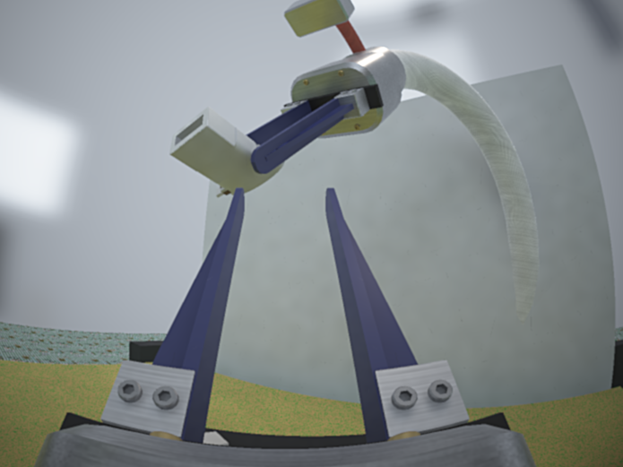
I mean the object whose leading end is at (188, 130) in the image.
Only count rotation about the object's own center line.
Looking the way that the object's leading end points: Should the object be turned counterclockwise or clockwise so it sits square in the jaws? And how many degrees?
counterclockwise, 28°
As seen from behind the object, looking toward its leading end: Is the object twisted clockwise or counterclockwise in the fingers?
clockwise
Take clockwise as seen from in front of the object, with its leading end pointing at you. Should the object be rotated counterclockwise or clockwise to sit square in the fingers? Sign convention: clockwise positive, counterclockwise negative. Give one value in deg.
28
